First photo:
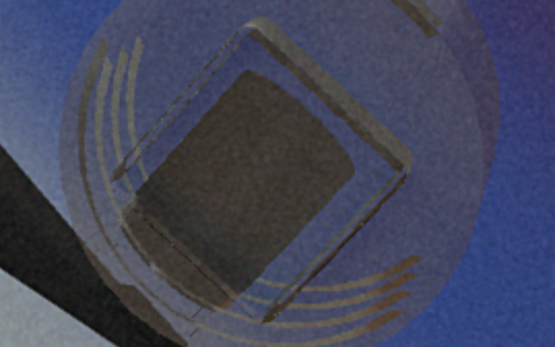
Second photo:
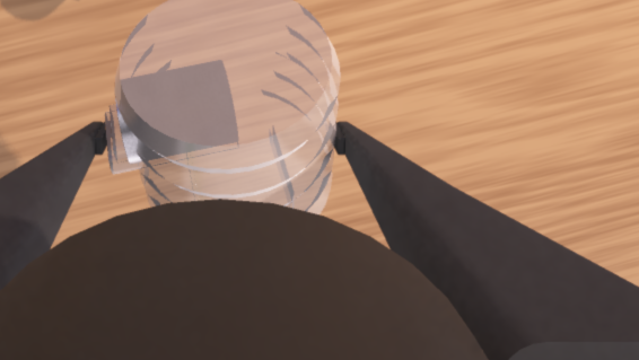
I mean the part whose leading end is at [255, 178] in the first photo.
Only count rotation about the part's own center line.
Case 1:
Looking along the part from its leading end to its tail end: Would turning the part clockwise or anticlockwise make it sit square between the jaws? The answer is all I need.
anticlockwise
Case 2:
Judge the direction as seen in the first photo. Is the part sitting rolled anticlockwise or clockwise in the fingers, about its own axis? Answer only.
clockwise
